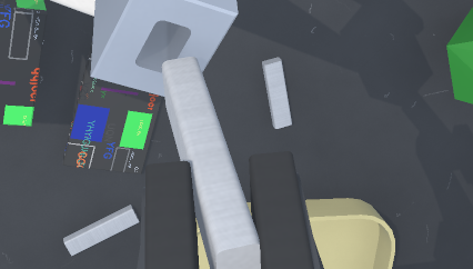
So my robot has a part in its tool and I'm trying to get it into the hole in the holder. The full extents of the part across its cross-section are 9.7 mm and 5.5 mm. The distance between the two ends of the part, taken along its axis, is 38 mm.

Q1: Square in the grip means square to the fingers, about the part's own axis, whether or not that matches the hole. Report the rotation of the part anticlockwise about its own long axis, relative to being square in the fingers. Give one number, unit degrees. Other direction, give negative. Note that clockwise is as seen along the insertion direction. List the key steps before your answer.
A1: Across its tip, its midline runs from [163, 87] to [199, 81]
Square in the fingers, that would run from [163, 87] to [199, 80]
So it's rolled about 0°
=> 0
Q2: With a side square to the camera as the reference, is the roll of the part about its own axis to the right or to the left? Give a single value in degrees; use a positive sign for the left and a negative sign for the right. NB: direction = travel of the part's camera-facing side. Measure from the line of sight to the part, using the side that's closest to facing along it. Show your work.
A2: Across its tip, its midline runs from [163, 87] to [199, 81]
Square to the camera, that would run from [164, 89] to [199, 78]
So it's rolled about 9° to the right
=> -9
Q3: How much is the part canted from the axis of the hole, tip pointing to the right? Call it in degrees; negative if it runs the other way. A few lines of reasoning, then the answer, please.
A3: Tip at [181, 84]
30 mm back along its center line: [225, 225]
If it were straight, that would be at [189, 249]
The difference has a component of 35.8 px to the right
At about 7.97 px/mm, that's 35.8 / 7.97 = 4.5 mm
Its back end leans asin(4.5 / 30) = 9° that way, so its tip points to the left
=> -9
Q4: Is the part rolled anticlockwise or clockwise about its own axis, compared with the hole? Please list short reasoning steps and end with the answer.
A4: Across its tip, its midline runs from [163, 87] to [199, 81]
Matched to the hole, that would run from [165, 80] to [198, 87]
So it's rolled about 27° anticlockwise
=> anticlockwise
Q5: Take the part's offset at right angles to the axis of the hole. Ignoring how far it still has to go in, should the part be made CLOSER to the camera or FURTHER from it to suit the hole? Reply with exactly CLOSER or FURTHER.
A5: CLOSER
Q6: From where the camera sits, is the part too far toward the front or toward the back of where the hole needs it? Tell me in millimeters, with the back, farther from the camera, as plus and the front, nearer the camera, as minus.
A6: +4.6 mm
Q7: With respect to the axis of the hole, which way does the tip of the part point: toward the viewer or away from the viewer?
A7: away
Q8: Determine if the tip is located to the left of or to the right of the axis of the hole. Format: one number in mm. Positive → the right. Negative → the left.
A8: 2.6
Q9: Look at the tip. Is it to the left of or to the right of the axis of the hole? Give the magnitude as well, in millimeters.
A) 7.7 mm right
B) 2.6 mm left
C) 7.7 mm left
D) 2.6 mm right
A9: D
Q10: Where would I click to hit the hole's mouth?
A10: [163, 47]
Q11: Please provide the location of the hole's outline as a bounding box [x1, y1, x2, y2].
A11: [136, 20, 190, 72]
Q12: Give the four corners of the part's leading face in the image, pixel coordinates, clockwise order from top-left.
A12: [161, 61], [197, 55], [201, 105], [166, 112]
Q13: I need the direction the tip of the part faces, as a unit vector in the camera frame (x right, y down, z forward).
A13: [-0.28, -0.55, 0.79]
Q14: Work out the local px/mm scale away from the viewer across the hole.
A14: 4.9
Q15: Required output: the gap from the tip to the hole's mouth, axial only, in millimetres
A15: 3.4 mm
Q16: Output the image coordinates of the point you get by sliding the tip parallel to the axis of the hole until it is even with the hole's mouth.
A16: [181, 68]
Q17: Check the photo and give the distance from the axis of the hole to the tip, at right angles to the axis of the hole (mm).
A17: 5.3 mm
